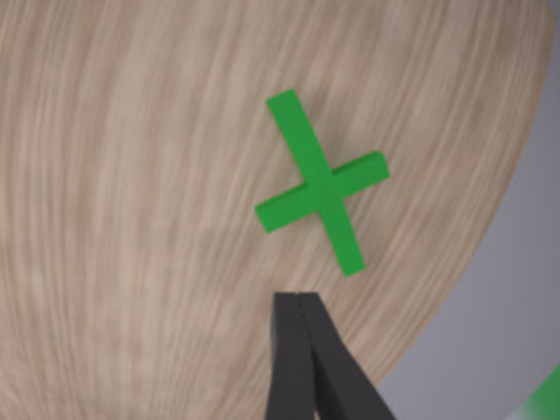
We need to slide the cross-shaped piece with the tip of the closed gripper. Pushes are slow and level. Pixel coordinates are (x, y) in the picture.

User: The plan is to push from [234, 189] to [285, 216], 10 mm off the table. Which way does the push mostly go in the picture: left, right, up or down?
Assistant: right

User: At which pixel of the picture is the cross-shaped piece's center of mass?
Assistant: [323, 190]

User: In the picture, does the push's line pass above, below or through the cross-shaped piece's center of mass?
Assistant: Below it

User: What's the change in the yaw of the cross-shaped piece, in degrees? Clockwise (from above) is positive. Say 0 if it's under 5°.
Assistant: -21
